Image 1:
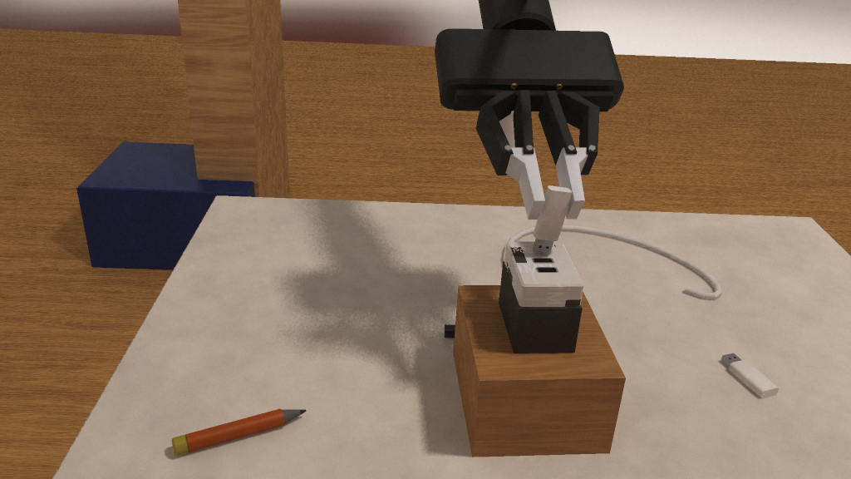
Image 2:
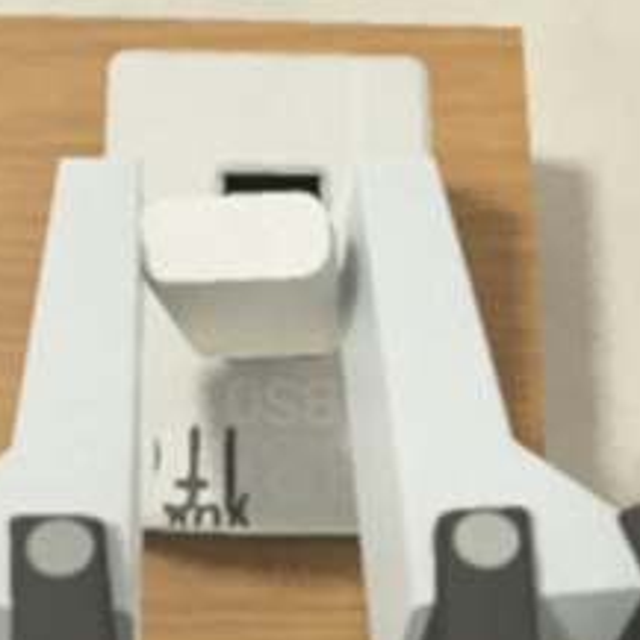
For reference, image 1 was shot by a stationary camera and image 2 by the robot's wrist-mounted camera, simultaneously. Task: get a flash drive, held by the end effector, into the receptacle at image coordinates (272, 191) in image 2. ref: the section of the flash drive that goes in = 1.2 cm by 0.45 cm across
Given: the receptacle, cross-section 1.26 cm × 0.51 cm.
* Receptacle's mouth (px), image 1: x=547, y=269
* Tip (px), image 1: x=541, y=252
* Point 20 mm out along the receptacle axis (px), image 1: x=550, y=244
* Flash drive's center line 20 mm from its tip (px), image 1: x=548, y=227
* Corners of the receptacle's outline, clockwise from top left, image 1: x=537, y=268, x=555, y=267, x=557, y=271, x=538, y=271
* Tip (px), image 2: x=273, y=342
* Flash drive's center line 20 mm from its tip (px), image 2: x=260, y=308
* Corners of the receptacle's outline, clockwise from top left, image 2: x=222, y=171, x=321, y=173, x=322, y=212, x=221, y=210
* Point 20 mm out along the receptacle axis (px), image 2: x=284, y=142
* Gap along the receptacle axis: 2.4 mm
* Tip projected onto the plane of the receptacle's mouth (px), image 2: x=272, y=346
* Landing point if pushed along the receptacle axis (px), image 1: x=540, y=255
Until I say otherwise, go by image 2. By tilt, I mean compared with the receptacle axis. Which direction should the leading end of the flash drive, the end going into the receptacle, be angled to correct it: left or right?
left
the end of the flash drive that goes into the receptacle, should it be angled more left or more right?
left
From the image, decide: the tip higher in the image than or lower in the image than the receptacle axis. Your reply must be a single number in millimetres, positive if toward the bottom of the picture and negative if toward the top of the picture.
19.7
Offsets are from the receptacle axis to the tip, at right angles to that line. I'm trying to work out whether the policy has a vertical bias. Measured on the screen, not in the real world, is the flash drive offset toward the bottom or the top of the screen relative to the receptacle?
Bottom
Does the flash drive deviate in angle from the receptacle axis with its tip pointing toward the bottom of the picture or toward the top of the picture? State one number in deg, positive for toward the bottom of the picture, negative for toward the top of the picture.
1
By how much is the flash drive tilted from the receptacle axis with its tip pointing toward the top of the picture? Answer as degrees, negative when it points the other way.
-1
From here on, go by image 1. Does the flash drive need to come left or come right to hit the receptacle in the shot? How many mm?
Right, 5.6 mm
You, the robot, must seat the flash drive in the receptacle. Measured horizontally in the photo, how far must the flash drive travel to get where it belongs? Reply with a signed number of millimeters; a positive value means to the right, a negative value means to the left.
+5.6 mm
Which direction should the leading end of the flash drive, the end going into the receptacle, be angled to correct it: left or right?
right
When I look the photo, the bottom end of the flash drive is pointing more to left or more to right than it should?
left
